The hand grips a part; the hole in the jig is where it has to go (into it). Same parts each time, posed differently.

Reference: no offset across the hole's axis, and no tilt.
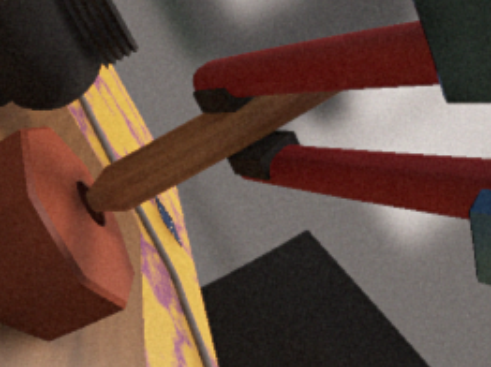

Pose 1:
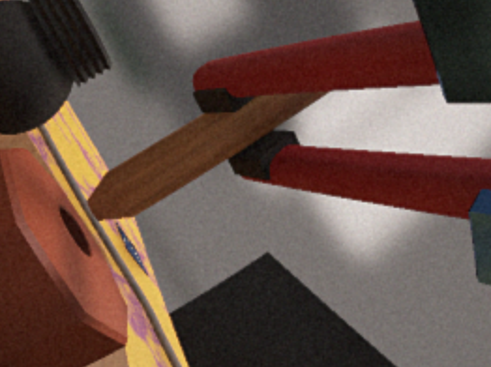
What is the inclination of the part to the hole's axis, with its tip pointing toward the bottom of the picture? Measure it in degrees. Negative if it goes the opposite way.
0

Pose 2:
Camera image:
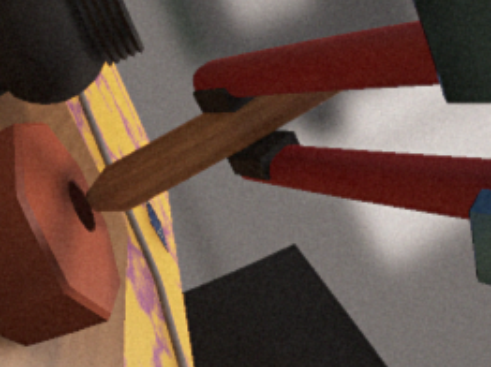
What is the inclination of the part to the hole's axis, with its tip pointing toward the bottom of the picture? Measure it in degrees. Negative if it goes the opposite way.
5

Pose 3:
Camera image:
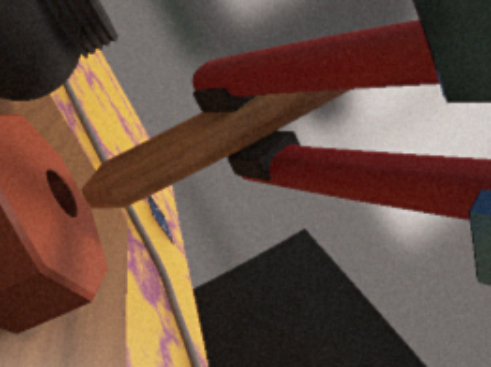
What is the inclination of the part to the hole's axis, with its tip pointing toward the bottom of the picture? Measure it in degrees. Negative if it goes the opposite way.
-2

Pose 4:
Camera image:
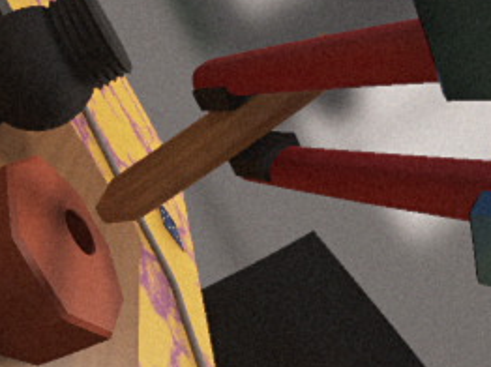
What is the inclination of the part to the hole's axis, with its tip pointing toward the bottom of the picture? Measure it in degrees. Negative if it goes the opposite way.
6

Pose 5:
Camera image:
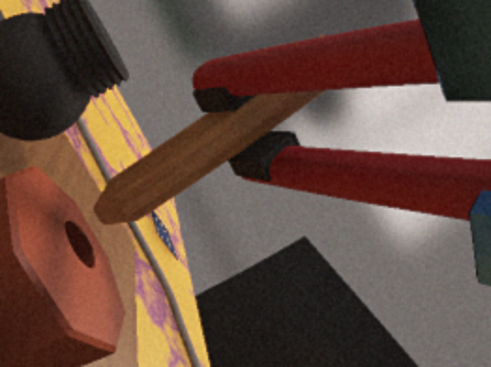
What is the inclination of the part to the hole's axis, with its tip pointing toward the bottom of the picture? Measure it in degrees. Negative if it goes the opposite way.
5

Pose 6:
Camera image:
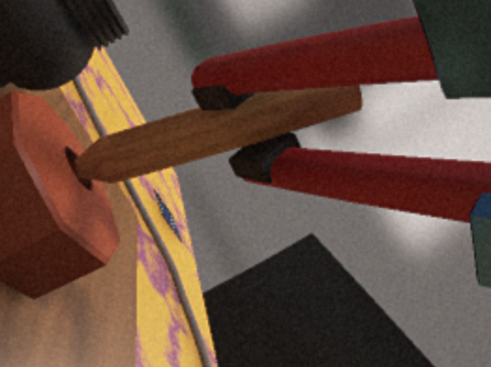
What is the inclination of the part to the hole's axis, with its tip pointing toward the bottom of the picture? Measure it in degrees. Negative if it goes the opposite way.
-12
